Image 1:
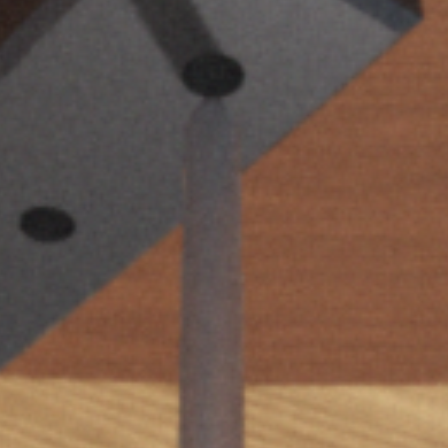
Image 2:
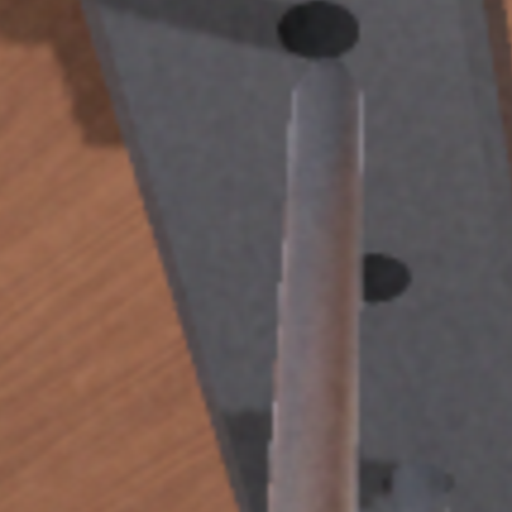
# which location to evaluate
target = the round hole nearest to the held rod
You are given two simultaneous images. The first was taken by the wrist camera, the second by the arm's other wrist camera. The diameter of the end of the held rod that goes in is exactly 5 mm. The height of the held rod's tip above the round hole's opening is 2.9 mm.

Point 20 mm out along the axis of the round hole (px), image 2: (317, 252)
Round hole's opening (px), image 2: (318, 30)
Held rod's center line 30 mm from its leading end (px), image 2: (315, 430)
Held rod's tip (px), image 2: (329, 68)
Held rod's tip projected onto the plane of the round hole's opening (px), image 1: (211, 84)
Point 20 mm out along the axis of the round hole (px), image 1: (213, 241)
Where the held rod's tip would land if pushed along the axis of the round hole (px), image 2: (329, 38)
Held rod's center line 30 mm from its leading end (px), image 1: (211, 366)
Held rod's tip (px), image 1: (211, 106)
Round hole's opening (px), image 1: (213, 76)
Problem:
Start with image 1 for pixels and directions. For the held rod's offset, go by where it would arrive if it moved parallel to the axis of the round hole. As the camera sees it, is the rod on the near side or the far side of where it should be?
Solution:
the far side
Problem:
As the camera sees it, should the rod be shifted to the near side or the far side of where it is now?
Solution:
the near side
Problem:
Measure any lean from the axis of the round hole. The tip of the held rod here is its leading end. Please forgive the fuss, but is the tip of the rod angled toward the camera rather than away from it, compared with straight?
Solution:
No
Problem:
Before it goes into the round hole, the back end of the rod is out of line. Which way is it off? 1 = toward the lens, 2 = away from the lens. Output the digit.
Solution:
1
